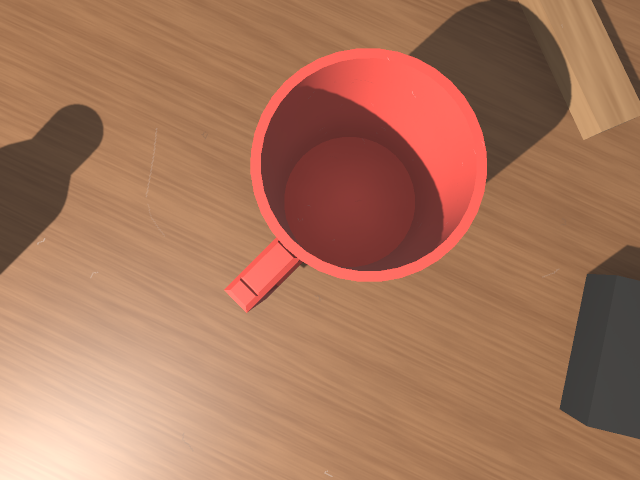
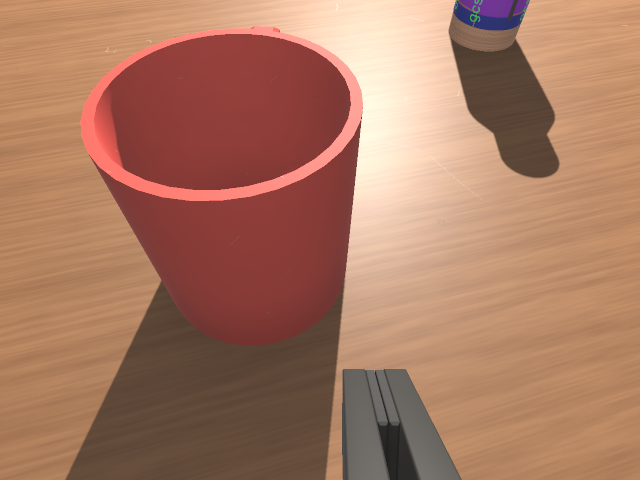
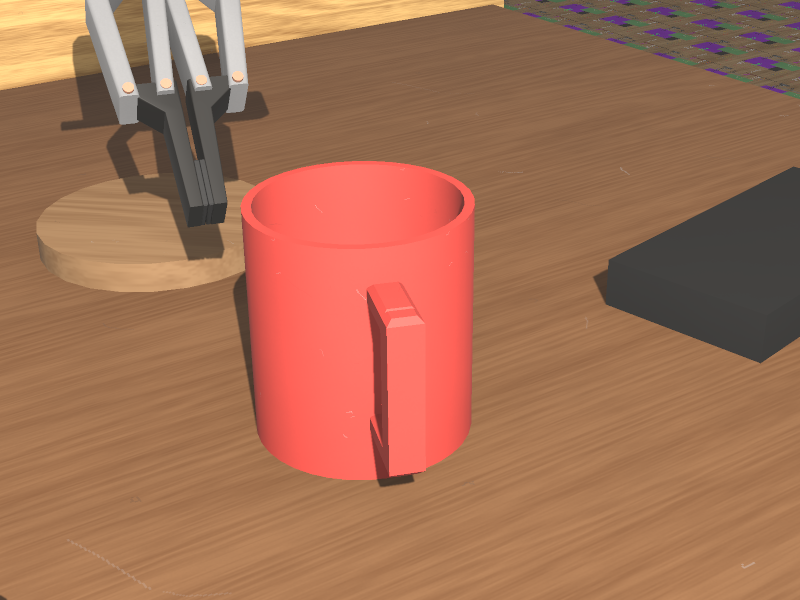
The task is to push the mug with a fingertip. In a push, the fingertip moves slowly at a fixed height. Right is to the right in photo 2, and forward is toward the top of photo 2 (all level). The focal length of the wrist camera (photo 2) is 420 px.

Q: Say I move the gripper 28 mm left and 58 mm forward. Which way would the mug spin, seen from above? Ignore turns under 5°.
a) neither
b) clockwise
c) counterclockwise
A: a

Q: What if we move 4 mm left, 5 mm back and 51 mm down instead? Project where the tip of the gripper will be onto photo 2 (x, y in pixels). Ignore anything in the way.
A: (347, 462)

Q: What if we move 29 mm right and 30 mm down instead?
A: (458, 432)

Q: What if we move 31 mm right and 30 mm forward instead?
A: (475, 293)

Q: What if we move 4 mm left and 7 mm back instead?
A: (360, 435)

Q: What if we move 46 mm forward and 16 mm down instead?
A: (357, 273)

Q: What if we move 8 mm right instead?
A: (407, 404)
